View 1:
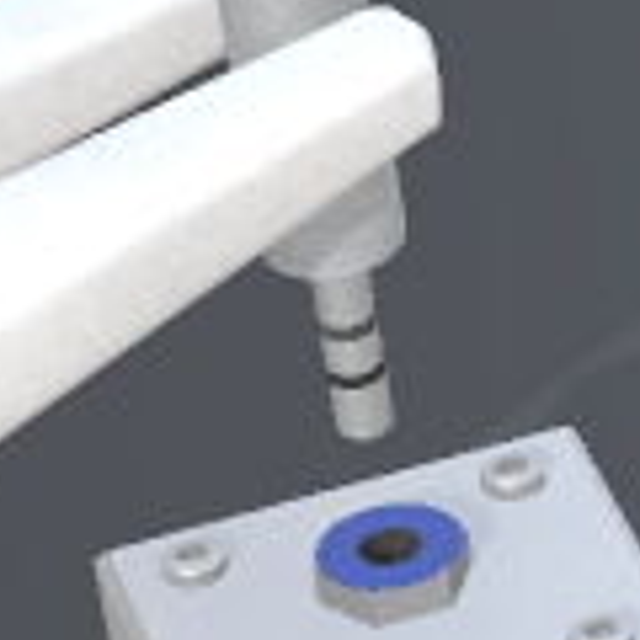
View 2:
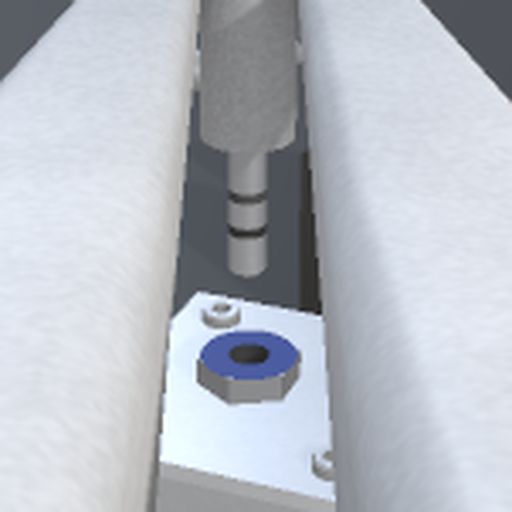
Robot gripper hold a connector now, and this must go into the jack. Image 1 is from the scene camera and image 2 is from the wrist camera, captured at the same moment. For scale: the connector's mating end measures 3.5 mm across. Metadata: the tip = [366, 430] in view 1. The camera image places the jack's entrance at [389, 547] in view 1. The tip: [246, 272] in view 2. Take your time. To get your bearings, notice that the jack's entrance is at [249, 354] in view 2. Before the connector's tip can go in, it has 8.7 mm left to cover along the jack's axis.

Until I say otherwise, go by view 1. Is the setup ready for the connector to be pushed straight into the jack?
Yes. It's lined up and straight, so guide it straight in.
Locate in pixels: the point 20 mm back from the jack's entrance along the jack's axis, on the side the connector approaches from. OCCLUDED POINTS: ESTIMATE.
[343, 278]
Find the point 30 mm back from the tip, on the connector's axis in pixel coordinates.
[294, 12]
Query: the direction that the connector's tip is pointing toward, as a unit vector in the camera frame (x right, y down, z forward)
[0.14, 0.80, 0.59]
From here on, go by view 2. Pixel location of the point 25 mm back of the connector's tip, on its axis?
[248, 22]
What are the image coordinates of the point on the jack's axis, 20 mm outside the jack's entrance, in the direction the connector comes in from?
[250, 161]
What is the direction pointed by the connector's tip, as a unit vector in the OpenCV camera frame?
[-0.01, 0.97, 0.24]
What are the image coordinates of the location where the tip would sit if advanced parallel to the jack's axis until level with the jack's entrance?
[246, 354]
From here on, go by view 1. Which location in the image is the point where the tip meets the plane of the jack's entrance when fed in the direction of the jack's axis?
[386, 545]
